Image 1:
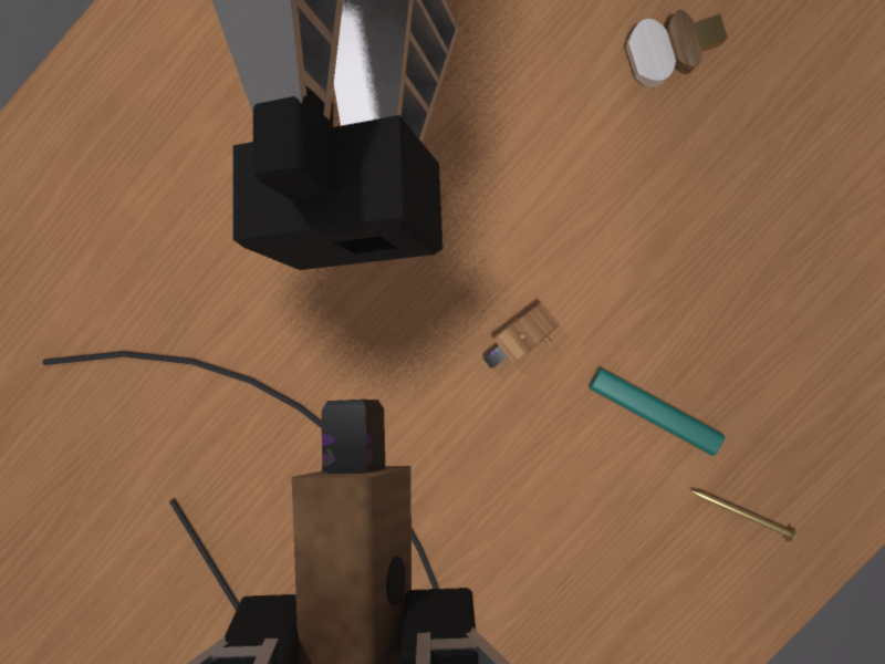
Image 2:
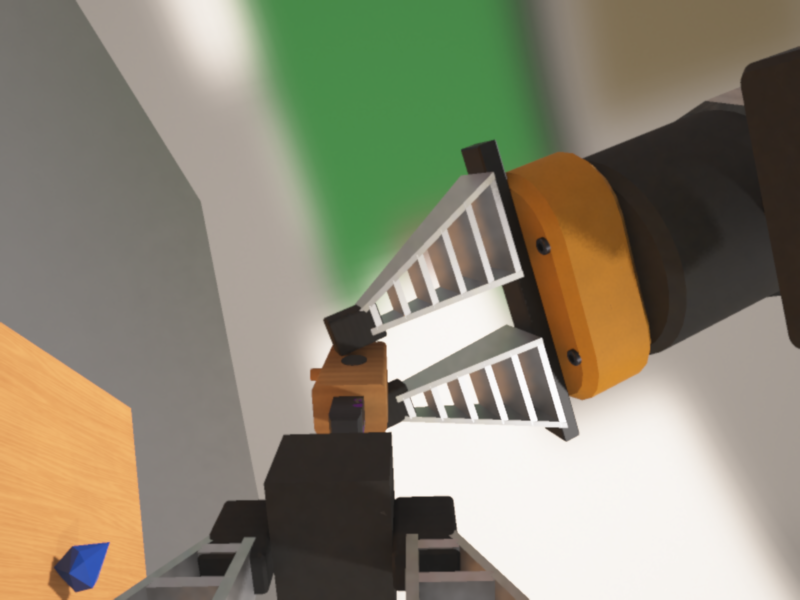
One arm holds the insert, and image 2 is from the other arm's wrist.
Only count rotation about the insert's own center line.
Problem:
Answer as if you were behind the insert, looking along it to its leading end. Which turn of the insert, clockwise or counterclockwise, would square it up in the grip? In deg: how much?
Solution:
Clockwise, 17°

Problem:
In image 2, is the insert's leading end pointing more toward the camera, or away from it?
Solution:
Toward

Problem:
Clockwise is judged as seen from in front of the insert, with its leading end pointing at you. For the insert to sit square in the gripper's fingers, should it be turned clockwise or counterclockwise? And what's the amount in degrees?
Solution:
Counterclockwise, 17°

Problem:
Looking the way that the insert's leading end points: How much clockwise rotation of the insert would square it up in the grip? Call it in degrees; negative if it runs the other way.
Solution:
17
